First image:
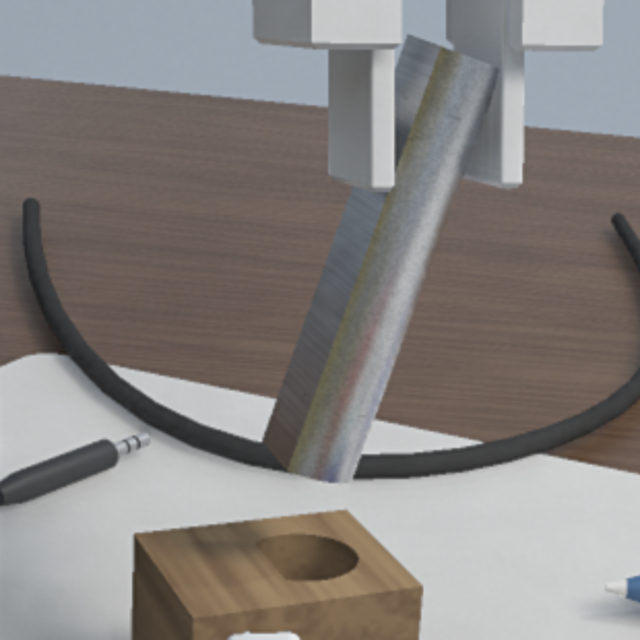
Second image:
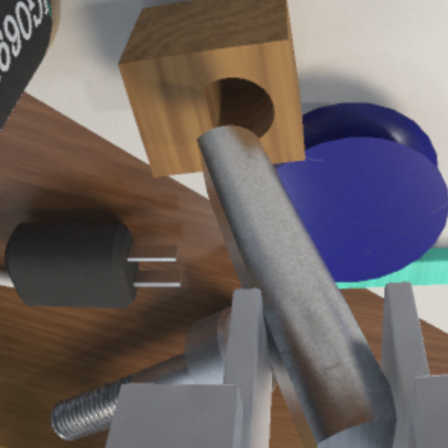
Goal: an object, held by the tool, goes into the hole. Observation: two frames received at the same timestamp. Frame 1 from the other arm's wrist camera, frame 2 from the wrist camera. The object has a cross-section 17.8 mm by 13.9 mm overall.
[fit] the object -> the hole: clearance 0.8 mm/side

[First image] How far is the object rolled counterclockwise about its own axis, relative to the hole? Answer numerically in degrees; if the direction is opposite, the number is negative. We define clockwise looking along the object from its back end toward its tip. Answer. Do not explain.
-3
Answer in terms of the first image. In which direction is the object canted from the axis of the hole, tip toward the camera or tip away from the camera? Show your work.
If it were straight, the object would be seen about 69° from end-on
It's seen about 76° from end-on
Its back end leans 76 - 69 = 7° away from the camera, so its tip points toward the camera
Answer: toward
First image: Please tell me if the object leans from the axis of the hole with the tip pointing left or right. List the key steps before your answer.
Tip at (301, 461)
50 mm back along its center line: (403, 180)
If it were straight, that would be at (319, 167)
The difference has a component of 86.1 px right
At about 6.26 px/mm, that's 86.1 / 6.26 = 13.8 mm
Its back end leans asin(13.8 / 50) = 16° that way, so its tip points left
Answer: left
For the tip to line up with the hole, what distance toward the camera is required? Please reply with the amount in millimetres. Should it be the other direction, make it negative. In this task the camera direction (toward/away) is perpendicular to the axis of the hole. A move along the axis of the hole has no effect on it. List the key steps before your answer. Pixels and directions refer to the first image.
The first image: tip at (301, 461), hole at (302, 556)
The second image: tip at (224, 161), hole at (234, 112)
Let g be the gap along the axis, d the offset away from the first image's camera, and s the offset to the right in the first image
s ≈ -1.0 mm
In the first image it looks 15.8 mm out along the axis: 0.91 g + 0.42 d = 15.8
In the second image it looks 10.6 mm out along the axis: 0.55 g - 0.83 d + 0.11 s = 10.6
Solving: g = 17.9 mm, d = -1.1 mm
Answer: -1.1
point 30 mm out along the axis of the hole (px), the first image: (312, 391)
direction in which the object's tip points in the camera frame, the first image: [-0.35, 0.93, 0.14]
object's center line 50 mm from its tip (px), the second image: (300, 337)
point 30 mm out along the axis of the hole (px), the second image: (227, 194)
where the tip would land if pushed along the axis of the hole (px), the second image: (228, 115)
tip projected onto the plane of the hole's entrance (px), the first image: (295, 559)
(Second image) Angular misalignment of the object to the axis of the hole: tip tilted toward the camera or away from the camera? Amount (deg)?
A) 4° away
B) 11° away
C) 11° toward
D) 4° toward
A
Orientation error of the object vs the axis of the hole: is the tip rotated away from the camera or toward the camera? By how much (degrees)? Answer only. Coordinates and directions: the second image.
away, 4°
